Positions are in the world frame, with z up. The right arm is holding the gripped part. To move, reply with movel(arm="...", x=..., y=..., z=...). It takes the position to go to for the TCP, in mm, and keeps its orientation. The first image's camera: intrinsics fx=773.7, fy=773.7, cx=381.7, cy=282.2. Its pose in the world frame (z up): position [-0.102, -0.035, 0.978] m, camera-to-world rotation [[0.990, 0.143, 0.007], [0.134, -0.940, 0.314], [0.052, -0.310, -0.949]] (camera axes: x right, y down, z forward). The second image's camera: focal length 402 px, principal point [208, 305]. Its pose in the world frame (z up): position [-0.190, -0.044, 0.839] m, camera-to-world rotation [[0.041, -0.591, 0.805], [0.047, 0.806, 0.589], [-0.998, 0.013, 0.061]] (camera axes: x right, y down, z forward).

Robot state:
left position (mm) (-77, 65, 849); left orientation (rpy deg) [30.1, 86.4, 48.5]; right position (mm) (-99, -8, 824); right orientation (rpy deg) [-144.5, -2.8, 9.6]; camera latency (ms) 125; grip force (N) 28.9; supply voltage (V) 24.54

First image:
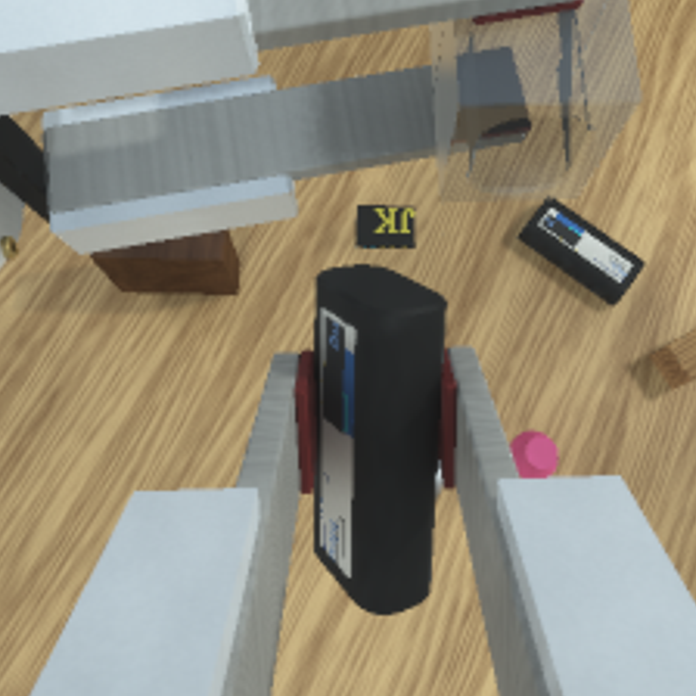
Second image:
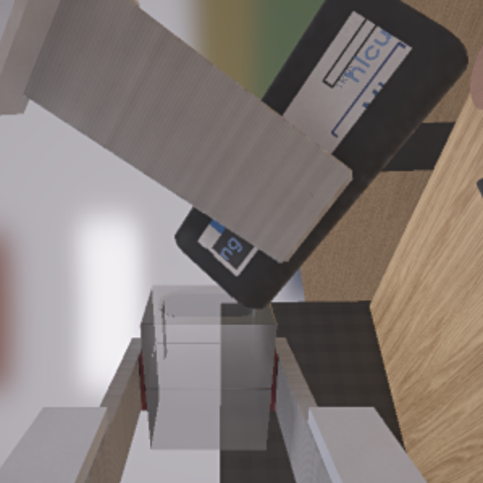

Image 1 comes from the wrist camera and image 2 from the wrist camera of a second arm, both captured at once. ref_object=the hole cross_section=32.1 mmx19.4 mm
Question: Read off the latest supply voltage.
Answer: 24.54 V
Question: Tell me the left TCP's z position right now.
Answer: 849 mm
